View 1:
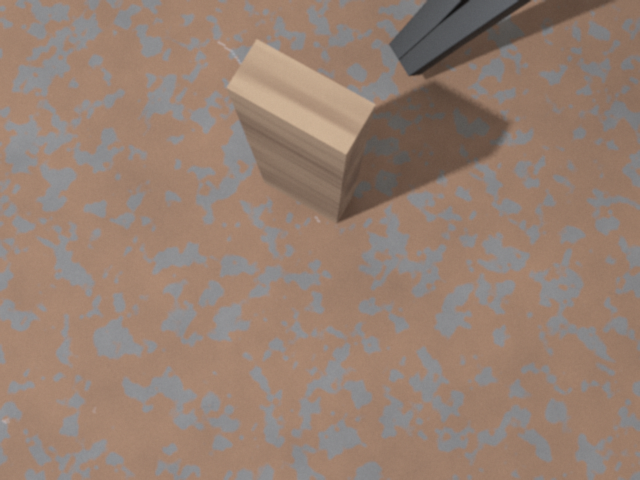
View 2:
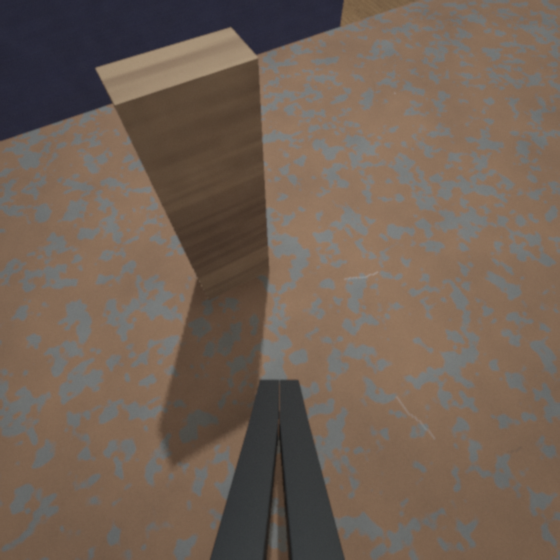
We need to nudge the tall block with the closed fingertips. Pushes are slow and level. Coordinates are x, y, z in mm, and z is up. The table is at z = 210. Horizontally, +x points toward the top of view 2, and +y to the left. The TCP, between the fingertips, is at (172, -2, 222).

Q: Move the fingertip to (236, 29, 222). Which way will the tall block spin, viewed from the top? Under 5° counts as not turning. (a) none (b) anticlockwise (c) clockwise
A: c
